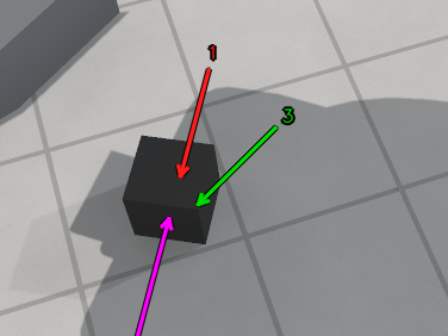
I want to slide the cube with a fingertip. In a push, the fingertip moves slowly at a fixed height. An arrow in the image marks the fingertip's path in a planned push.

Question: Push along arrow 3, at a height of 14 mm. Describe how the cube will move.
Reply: It slides, and turns clockwise by about 45° (seen from above).
